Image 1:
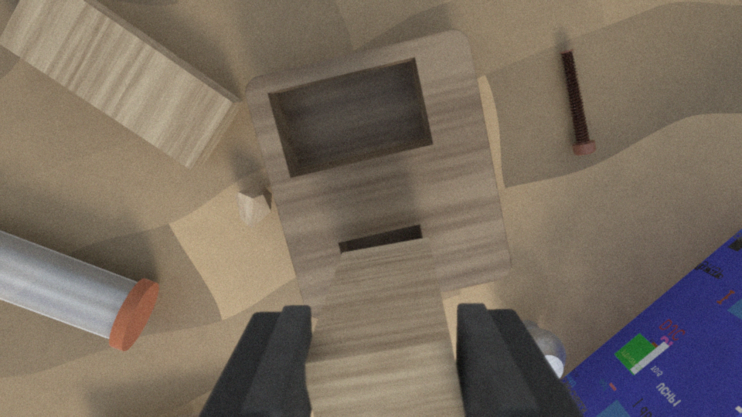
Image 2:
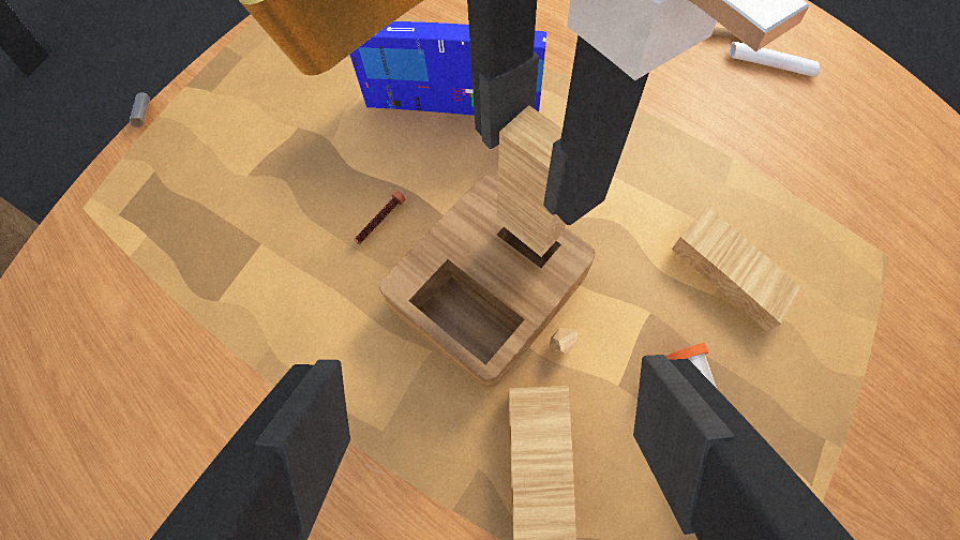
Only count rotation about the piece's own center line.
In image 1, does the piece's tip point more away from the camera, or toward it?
away
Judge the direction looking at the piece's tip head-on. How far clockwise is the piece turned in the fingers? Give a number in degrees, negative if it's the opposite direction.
10
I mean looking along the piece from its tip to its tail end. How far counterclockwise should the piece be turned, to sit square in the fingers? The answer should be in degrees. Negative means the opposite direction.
10
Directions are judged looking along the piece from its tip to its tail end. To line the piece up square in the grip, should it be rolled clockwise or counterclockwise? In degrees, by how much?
counterclockwise, 10°
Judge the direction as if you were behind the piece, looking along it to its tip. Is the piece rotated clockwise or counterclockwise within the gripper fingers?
counterclockwise
